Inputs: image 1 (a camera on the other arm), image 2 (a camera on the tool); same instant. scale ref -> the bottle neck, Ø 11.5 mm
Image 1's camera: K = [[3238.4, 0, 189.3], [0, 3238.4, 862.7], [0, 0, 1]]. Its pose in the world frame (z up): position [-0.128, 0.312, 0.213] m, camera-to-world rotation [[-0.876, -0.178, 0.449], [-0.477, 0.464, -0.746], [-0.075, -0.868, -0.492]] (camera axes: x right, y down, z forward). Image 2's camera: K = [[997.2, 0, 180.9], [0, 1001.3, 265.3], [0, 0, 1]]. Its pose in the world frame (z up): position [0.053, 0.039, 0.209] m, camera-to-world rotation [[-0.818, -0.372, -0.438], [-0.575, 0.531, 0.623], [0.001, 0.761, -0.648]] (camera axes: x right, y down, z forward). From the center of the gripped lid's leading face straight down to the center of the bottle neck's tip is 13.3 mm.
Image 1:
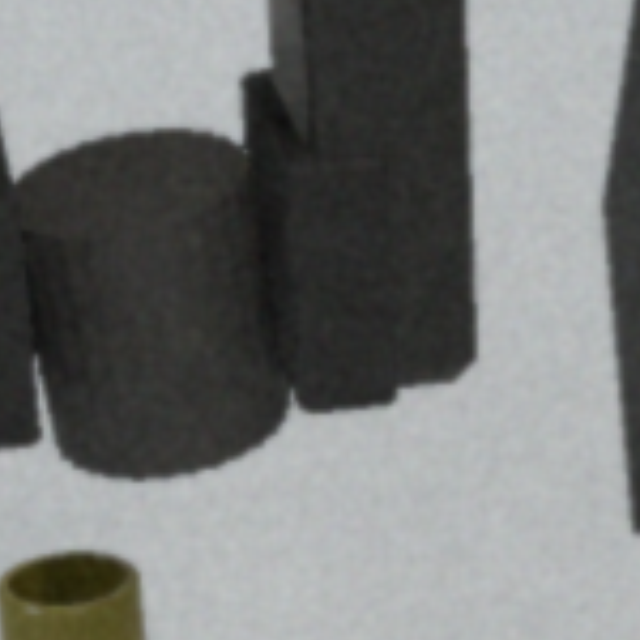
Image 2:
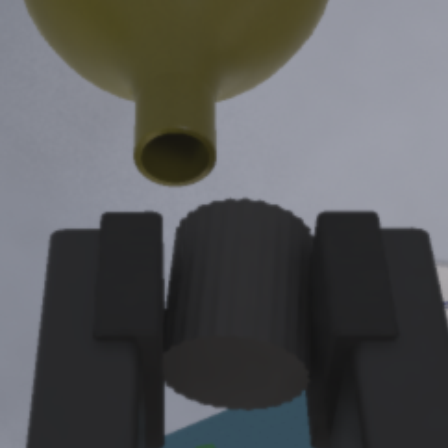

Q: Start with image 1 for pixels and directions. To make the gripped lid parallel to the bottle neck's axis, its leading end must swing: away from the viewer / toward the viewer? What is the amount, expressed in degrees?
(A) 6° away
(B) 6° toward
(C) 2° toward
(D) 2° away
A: B

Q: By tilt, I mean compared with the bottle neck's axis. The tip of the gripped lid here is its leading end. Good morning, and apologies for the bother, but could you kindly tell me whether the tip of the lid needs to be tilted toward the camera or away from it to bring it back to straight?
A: Toward

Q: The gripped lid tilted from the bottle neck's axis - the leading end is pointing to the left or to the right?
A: right

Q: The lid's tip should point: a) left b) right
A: a

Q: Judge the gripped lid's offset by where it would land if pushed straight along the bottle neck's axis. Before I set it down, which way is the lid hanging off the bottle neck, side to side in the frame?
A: Right

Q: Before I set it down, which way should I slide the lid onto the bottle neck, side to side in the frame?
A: Left

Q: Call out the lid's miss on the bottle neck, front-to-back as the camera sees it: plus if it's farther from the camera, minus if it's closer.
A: -1.9 mm

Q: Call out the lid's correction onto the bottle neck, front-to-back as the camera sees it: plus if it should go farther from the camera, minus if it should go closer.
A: +1.9 mm
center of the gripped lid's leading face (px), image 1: (172, 420)
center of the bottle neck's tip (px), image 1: (67, 579)
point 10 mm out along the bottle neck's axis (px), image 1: (55, 461)
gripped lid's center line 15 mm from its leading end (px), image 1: (137, 240)
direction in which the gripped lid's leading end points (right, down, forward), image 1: [0.17, 0.80, 0.58]
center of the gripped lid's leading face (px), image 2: (244, 242)
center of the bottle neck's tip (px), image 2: (175, 158)
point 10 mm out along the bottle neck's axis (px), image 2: (174, 211)
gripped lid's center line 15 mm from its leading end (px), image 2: (236, 341)
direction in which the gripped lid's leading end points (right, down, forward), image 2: [0.10, -0.82, 0.57]
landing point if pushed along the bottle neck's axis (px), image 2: (240, 171)
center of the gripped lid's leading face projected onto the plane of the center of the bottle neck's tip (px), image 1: (186, 579)
